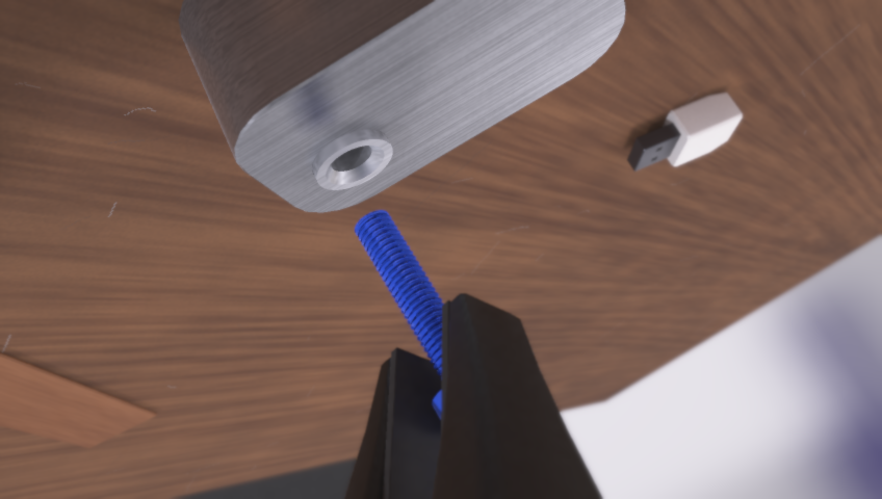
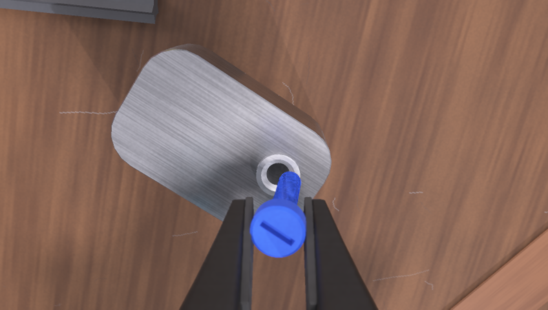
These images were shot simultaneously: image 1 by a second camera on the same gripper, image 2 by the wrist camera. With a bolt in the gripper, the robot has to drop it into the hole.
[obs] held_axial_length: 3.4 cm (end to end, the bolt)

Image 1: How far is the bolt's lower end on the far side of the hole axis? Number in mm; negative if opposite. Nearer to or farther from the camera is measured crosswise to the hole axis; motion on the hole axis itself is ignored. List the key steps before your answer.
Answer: Image 1: tip at (371, 221), hole at (355, 165)
Image 2: tip at (290, 181), hole at (278, 175)
Let g be the gap along the axis, d the offset away from image 1's camera, and s the offset to the right in image 1
s ≈ -1.6 mm
In image 1 it looks 8.7 mm out along the axis: 0.87 g + 0.48 d = 8.7
In image 2 it looks 1.6 mm out along the axis: 0.3 g - 0.69 d - 0.66 s = 1.6
Solving: g = 8.4 mm, d = 2.9 mm
=> 2.9
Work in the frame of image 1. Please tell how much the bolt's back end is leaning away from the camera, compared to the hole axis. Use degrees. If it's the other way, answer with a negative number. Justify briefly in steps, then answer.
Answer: Tip at (371, 221)
20 mm back along its center line: (435, 328)
If it were straight, that would be at (427, 336)
The difference has a component of 2.5 px nearer to the camera
At about 2.0 px/mm, that's 2.5 / 2.0 = 1.2 mm
Its back end leans asin(1.2 / 20) = 3° that way, so its tip points further from the camera
=> -3
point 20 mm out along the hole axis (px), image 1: (410, 276)
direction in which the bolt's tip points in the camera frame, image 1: [-0.49, -0.77, 0.40]
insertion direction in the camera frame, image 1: [-0.43, -0.83, 0.35]
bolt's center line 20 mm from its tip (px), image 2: (283, 208)
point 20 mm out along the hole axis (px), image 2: (278, 200)
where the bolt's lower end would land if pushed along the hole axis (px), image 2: (289, 172)
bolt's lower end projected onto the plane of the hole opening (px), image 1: (349, 178)
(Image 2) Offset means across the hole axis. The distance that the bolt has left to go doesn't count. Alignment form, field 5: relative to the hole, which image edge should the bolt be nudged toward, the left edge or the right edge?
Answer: Left edge
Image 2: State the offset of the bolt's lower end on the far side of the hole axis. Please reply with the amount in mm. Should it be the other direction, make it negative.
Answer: -0.9
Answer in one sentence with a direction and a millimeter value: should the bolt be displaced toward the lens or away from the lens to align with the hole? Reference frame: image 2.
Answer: It should be displaced 0.9 mm away from the lens.
